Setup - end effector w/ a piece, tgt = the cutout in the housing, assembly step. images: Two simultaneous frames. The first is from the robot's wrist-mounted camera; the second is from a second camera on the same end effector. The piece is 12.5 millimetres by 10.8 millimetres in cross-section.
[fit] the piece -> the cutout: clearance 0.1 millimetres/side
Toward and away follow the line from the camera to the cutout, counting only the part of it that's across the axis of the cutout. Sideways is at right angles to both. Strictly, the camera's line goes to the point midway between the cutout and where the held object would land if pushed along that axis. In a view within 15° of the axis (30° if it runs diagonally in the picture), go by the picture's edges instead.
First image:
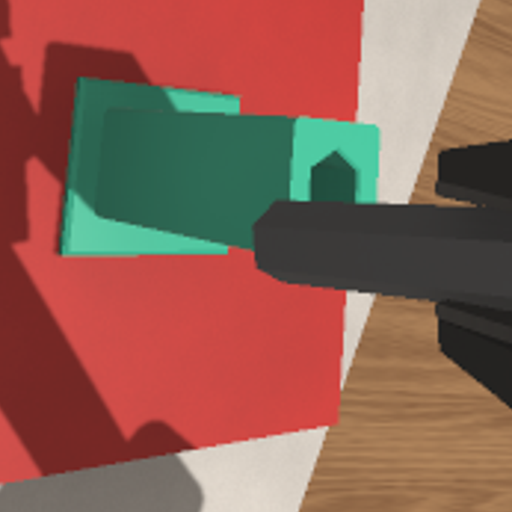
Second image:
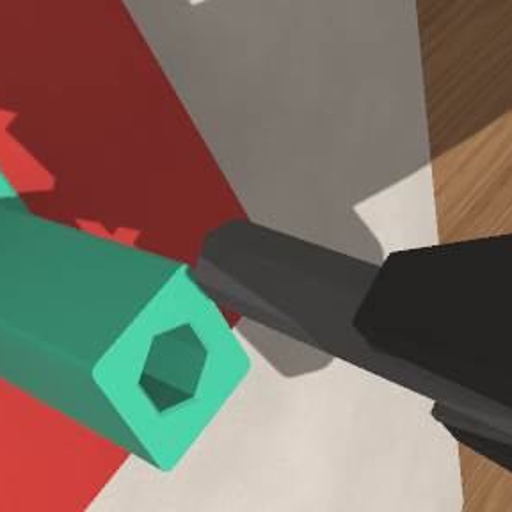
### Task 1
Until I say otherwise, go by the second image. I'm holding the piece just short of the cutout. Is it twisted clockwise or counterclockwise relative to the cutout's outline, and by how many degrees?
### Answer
Counterclockwise, 9.1 degrees.
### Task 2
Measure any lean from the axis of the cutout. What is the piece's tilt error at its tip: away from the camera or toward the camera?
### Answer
The tip is off by 3.3° toward the camera.
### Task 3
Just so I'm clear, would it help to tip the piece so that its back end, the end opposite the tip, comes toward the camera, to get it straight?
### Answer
Yes
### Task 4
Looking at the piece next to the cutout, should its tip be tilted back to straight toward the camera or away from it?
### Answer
Its tip should be tilted back away from the camera.
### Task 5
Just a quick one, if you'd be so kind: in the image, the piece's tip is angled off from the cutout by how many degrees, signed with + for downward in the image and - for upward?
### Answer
-3.1°
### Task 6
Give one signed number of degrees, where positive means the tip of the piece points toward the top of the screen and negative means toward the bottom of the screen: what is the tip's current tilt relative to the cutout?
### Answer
3.1
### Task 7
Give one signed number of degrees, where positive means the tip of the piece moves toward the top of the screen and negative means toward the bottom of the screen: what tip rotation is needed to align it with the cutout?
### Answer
-3.1
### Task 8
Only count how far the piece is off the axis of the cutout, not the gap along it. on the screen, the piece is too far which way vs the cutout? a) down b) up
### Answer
b
